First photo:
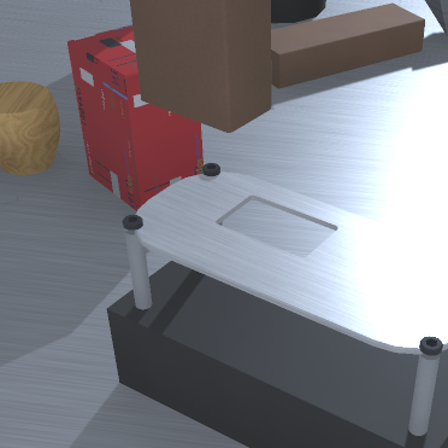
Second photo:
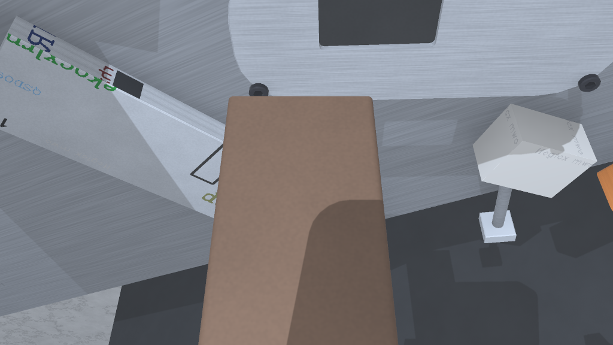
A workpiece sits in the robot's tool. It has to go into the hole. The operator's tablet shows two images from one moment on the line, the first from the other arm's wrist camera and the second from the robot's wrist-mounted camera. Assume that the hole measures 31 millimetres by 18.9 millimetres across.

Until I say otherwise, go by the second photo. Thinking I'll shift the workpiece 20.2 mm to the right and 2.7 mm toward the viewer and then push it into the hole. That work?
No. Turn the workpiece 2° anticlockwise, as seen from its rear end. Then make that move, and slide it straight in.

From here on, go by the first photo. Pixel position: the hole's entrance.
(277,224)

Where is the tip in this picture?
(206,103)

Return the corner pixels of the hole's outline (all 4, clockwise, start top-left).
(213,222), (251,194), (340,227), (304,258)

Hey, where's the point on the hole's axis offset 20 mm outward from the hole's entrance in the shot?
(276,162)

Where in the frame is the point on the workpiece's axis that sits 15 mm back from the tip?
(202,48)

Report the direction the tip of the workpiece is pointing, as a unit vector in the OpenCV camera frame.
[-0.05, 0.74, 0.67]

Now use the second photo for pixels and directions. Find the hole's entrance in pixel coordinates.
(379,19)

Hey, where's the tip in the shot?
(300,126)

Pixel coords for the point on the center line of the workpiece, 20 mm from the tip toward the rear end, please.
(300,198)

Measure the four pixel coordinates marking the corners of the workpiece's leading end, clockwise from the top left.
(227,95), (373,95), (365,152), (236,152)

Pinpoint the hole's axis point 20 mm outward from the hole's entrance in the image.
(386,72)

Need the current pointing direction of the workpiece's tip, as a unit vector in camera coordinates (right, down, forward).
[0.00, -0.79, 0.62]

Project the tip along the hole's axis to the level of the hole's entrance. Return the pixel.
(301,34)

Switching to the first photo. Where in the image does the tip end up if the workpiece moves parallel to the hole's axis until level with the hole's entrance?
(212,209)
